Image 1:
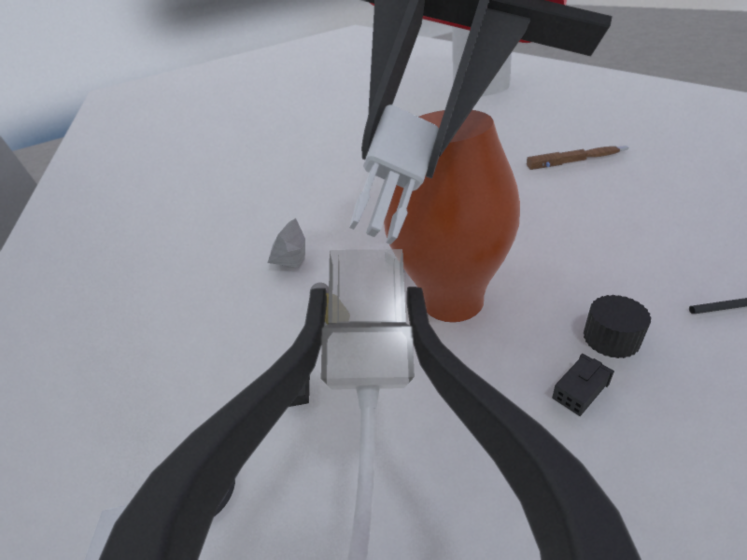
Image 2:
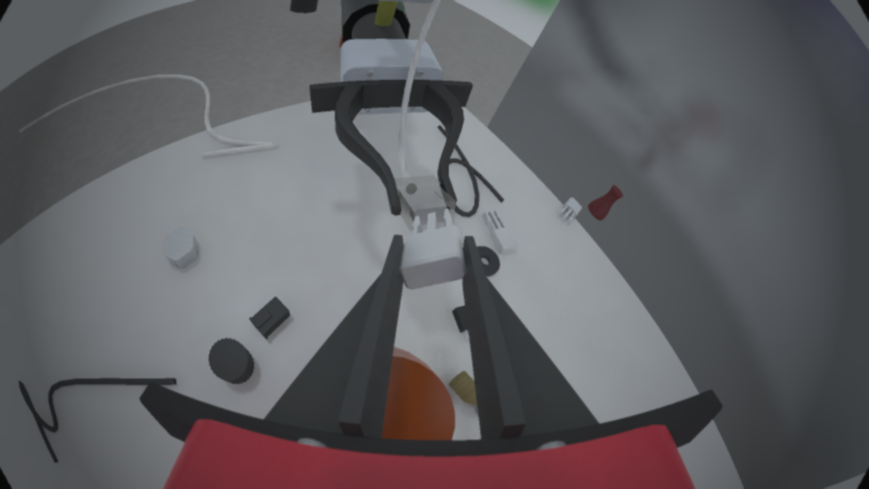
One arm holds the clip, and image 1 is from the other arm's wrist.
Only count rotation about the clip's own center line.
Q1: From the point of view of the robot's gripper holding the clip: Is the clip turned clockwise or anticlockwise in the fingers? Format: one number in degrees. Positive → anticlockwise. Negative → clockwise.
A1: 15
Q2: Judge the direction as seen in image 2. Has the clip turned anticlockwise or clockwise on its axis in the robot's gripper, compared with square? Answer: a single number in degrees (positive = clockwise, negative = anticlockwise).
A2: -15
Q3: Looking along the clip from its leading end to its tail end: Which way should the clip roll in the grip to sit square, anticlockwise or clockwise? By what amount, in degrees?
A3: 15° anticlockwise
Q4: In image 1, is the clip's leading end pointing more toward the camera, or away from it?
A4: Toward
